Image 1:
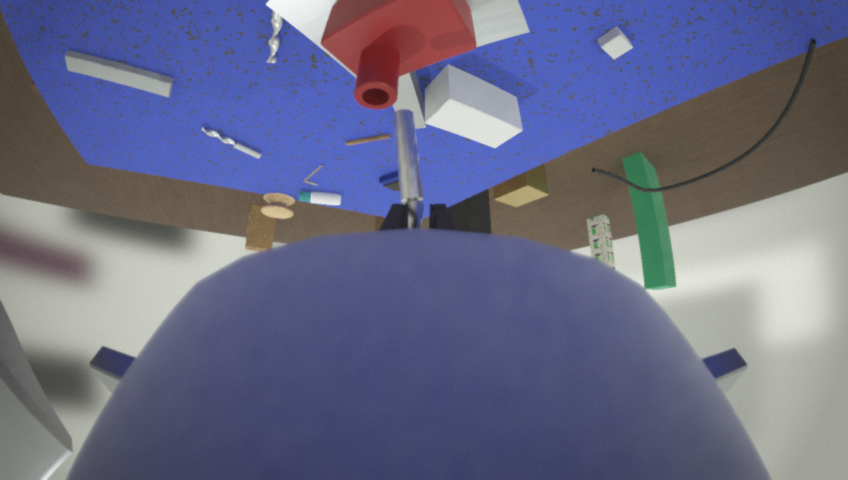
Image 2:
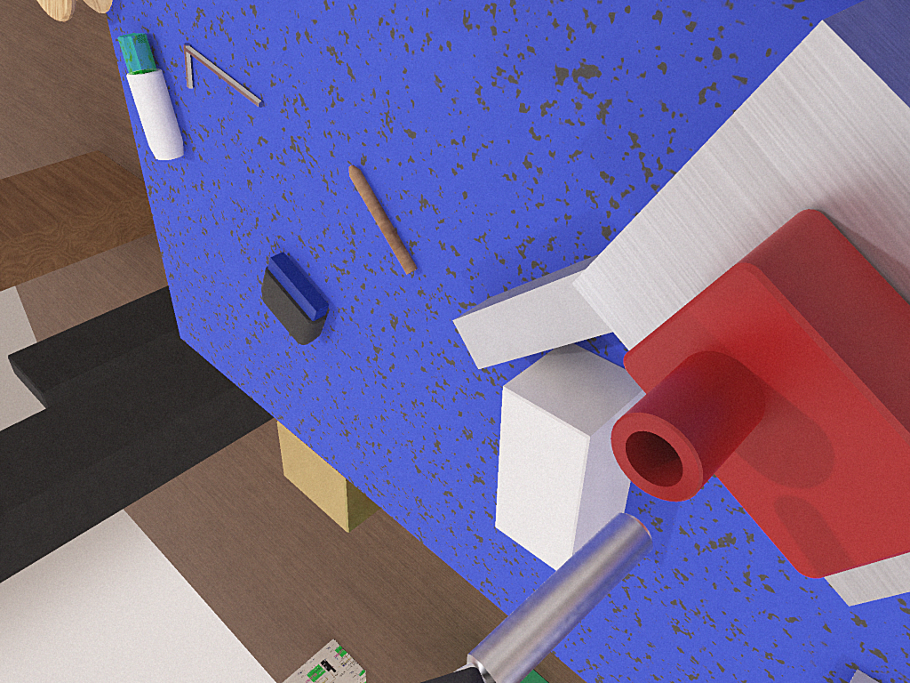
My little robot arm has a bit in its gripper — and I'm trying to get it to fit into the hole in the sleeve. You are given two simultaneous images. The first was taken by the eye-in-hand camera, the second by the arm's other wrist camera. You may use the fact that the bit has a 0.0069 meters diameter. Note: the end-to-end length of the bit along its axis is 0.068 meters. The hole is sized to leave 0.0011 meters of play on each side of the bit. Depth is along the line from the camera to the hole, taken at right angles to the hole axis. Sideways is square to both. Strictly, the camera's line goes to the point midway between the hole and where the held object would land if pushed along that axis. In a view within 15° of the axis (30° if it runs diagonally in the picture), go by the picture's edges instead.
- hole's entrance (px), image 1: (375, 97)
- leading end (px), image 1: (403, 112)
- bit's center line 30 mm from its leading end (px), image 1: (412, 200)
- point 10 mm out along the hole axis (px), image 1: (373, 120)
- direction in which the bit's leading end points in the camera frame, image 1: [-0.11, -0.99, 0.06]
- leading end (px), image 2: (636, 529)
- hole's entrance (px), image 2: (653, 459)
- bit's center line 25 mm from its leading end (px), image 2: (512, 650)
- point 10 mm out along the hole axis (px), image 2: (614, 498)
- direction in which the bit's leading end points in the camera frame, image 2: [0.75, -0.53, 0.40]
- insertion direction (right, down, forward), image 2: [0.68, -0.44, 0.59]
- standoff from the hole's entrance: 4.7 mm
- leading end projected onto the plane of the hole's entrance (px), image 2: (654, 510)
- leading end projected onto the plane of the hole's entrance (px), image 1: (403, 101)
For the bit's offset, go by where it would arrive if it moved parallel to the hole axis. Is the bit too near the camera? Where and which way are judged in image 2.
No
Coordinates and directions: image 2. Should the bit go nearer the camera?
Yes
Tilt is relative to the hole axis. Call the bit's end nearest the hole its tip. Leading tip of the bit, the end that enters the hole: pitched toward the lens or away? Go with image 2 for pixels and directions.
Toward the lens
